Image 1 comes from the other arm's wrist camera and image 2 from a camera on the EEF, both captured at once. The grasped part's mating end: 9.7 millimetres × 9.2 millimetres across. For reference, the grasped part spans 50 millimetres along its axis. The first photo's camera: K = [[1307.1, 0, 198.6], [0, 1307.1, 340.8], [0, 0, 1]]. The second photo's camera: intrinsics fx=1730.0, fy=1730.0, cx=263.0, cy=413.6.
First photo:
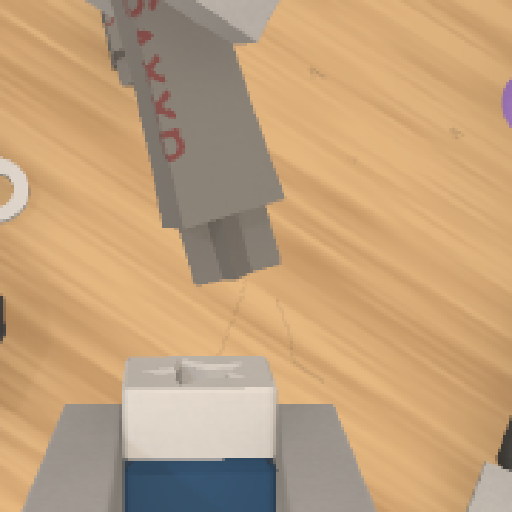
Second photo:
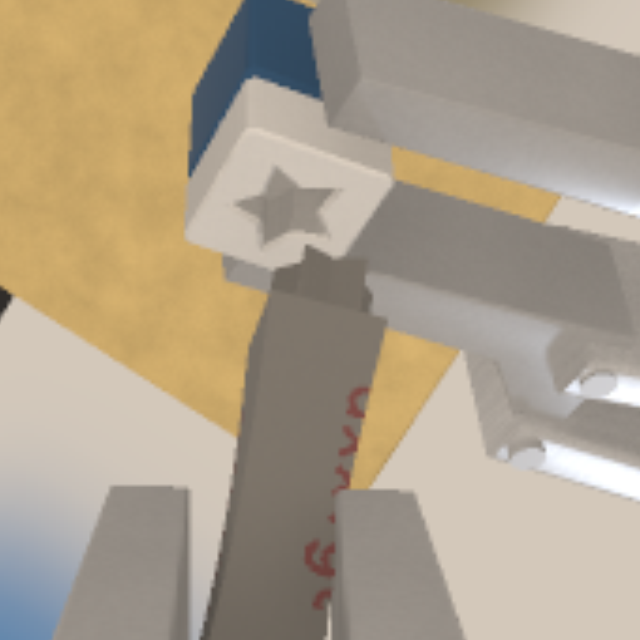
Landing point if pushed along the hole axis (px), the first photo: [238, 375]
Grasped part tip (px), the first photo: [238, 273]
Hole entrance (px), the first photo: [198, 371]
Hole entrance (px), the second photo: [286, 212]
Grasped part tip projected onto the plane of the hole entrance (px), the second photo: [326, 189]
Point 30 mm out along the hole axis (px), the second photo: [285, 447]
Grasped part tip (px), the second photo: [327, 272]
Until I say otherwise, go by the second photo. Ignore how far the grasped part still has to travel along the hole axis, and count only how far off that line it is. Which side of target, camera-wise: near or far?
Near.
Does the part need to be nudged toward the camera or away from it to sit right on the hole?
Away from it
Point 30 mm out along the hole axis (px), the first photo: [197, 98]
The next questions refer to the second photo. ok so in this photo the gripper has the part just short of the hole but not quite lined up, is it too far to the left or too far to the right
too far to the right
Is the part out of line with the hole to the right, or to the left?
right
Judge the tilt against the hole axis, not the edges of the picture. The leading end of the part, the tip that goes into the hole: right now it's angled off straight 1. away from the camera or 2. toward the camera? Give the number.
2
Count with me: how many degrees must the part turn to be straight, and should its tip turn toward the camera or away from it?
12 degrees, away from the camera.
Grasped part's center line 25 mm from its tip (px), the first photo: [176, 46]
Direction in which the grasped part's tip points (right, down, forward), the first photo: [0.27, 0.95, 0.16]
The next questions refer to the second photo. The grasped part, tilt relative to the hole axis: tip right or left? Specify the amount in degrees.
Right, 9°
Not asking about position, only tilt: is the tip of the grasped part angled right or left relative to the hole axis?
Right
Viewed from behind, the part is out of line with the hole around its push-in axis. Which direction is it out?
Counterclockwise
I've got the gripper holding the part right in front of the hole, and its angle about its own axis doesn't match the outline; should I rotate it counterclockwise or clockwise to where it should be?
Rotate it 13° clockwise.
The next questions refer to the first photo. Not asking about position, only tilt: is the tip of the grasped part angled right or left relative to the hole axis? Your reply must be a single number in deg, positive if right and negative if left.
15
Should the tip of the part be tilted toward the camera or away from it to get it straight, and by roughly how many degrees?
Away from the camera, 2°
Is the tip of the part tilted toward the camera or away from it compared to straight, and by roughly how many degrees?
Toward the camera, 2°
